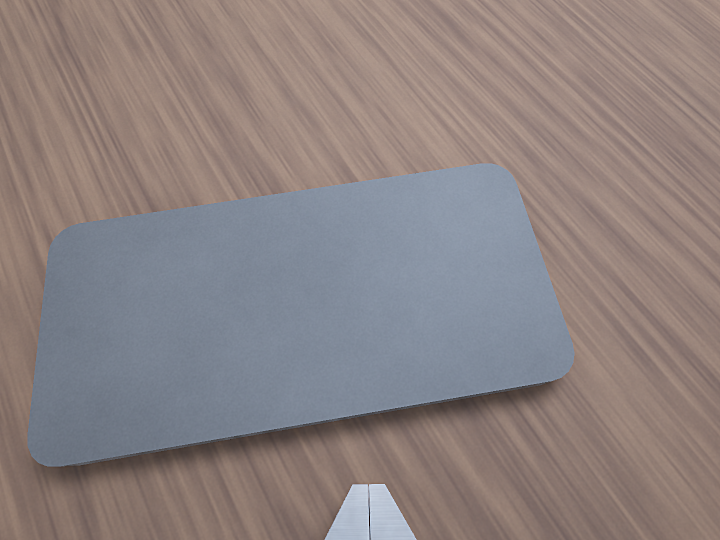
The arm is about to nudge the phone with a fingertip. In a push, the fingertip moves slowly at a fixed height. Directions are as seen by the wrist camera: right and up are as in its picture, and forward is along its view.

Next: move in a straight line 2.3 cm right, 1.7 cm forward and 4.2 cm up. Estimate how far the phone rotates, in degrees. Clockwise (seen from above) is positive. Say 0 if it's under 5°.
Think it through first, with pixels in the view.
The push goes from [368, 496] to [439, 336].
In the view, it goes mostly up.
The center of mass is at [299, 300].
The push's line passes right of the center of mass.
Pushing up, right of the center of mass, turns it counterclockwise.
Answer: -15

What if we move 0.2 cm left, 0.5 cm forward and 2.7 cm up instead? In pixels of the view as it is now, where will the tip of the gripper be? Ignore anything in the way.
[361, 394]
